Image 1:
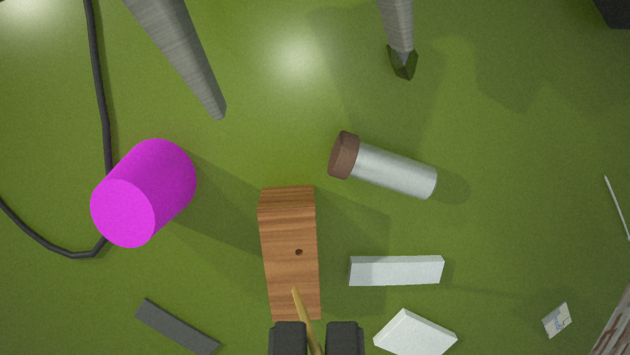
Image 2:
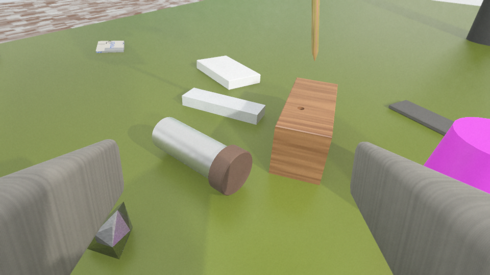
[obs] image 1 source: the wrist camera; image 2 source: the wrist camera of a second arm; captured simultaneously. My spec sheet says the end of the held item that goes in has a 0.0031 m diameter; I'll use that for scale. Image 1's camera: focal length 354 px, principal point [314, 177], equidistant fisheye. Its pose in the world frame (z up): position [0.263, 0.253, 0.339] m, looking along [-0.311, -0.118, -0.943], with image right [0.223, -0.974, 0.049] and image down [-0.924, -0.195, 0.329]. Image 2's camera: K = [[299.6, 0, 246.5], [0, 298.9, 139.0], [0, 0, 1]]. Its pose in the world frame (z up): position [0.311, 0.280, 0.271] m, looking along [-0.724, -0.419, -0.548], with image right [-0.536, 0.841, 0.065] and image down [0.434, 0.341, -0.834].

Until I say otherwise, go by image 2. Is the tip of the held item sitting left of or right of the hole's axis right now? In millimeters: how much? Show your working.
Tip at [314, 60], hole at [300, 108]
Gap along the axis ≈ 24.3 mm
Pushed straight in, it lands at [305, 108]
Its miss has a component of 4.6 px right
Scale that way ≈ 2.05 px/mm
Offset = 4.6 / 2.05 = 2.2 mm
=> right, 2.2 mm

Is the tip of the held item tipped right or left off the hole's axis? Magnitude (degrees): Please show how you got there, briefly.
Tip at [314, 60]
20 mm back along its center line: [315, 16]
If it were straight, that would be at [323, 13]
The difference has a component of 7.7 px left
At about 2.49 px/mm, that's 7.7 / 2.49 = 3.1 mm
Its rear end leans asin(3.1 / 20) = 9° that way, so its tip points right
=> right, 9 degrees

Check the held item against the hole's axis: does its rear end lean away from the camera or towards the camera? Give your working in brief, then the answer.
If it were straight, the held item would be seen about 73° from end-on
It's seen about 59° from end-on
Its rear end leans 73 - 59 = 14° towards the camera, so its tip points away from the camera
=> towards
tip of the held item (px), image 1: [294, 286]
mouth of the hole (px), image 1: [299, 252]
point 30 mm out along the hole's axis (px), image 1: [299, 293]
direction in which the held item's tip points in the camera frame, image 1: [-0.17, -0.07, 0.98]
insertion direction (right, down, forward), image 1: [-0.05, -0.33, 0.94]
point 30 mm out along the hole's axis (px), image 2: [312, 47]
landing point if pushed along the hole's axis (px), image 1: [294, 253]
